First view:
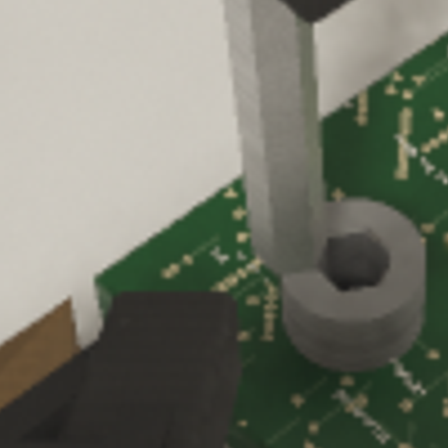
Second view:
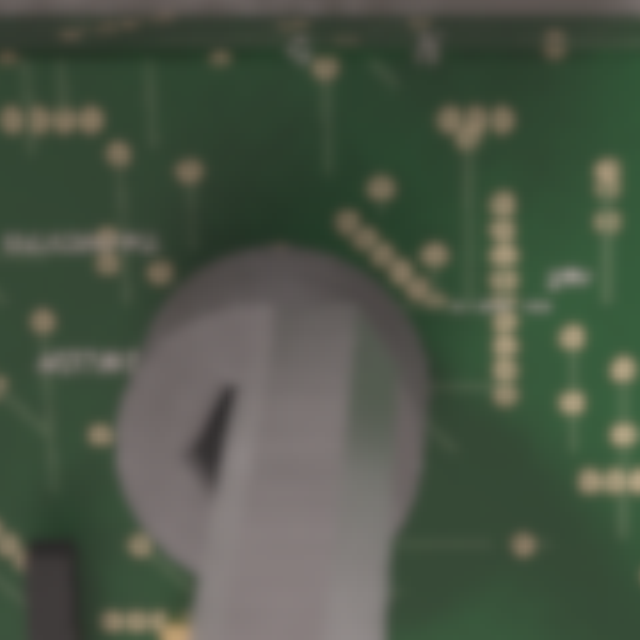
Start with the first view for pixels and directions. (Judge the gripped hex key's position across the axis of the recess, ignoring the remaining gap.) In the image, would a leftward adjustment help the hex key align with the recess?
No

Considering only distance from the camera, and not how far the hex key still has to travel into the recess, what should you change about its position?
Move it farther from the camera

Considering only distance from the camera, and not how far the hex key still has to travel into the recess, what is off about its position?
It is too close to the camera
